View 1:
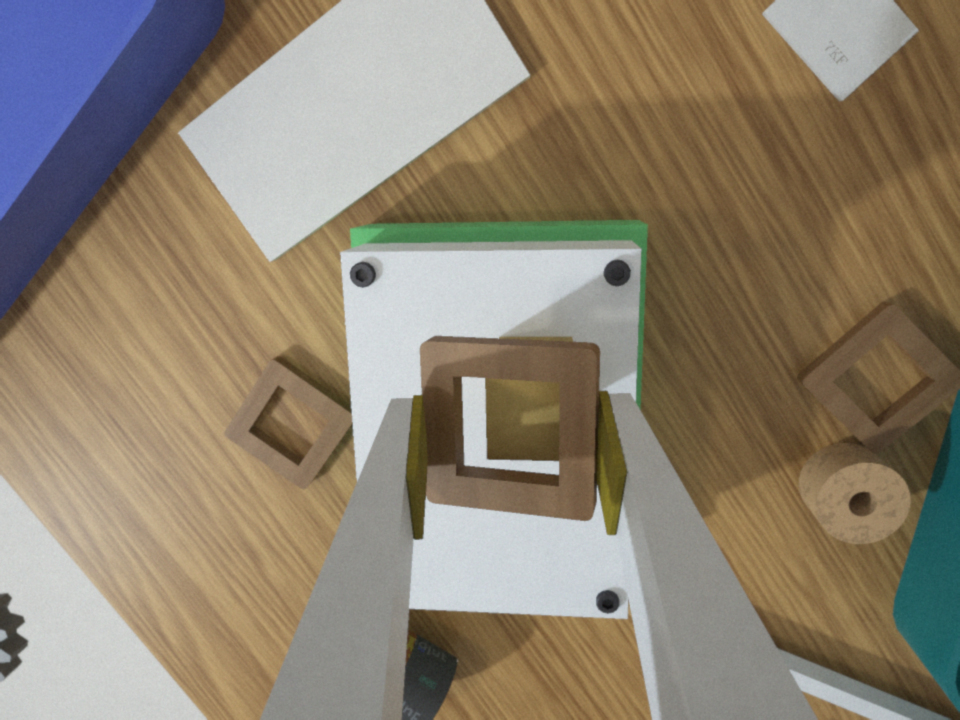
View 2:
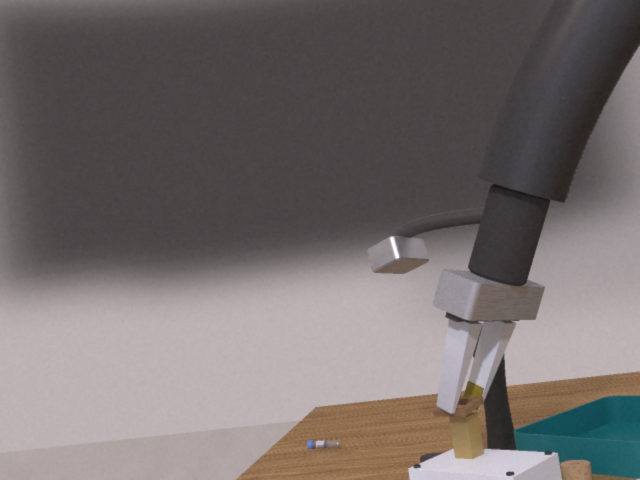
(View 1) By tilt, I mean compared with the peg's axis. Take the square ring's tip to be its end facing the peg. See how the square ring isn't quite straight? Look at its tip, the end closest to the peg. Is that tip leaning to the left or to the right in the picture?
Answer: Right

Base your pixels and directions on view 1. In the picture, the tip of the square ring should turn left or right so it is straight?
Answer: left

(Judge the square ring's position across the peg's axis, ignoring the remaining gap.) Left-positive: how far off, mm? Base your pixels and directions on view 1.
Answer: 3 mm

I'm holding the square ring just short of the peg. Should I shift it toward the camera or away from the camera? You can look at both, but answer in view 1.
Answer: I should shift it away from the camera.

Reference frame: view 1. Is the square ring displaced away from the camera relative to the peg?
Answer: No
